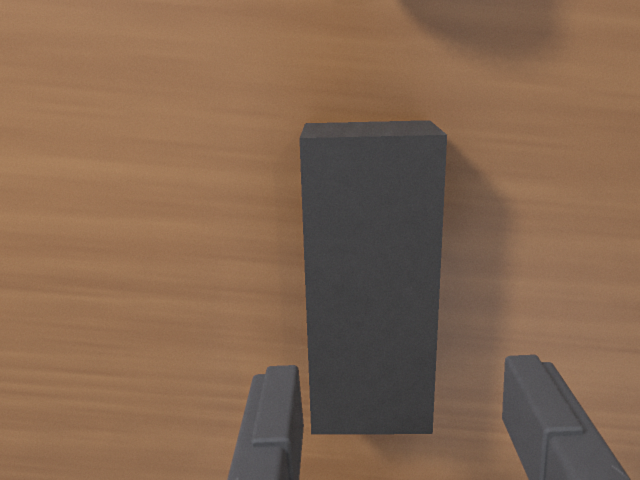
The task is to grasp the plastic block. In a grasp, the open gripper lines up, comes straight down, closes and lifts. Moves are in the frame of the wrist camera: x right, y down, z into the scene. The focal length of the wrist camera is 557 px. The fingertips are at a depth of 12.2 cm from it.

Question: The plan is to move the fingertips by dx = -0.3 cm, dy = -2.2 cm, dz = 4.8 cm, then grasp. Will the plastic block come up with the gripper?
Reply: Yes

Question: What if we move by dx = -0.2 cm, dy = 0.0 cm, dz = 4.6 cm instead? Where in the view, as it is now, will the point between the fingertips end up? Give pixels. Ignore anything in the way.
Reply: [371, 351]

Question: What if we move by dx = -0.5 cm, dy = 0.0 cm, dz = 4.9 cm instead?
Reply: [362, 348]
